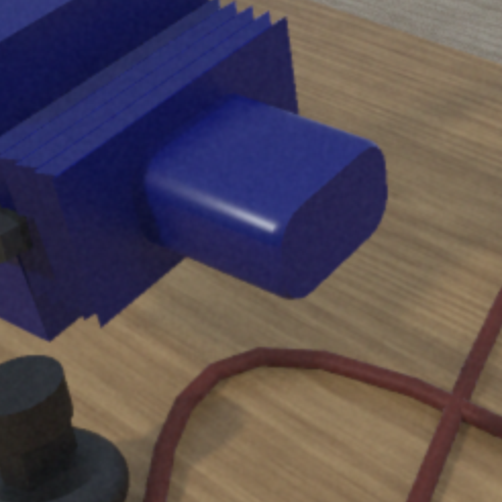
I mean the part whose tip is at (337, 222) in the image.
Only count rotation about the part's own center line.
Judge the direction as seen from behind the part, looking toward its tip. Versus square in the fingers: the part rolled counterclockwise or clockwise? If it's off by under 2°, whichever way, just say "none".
clockwise
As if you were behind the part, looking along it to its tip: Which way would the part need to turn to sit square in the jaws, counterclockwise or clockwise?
counterclockwise
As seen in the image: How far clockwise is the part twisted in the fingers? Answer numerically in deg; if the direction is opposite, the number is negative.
-7
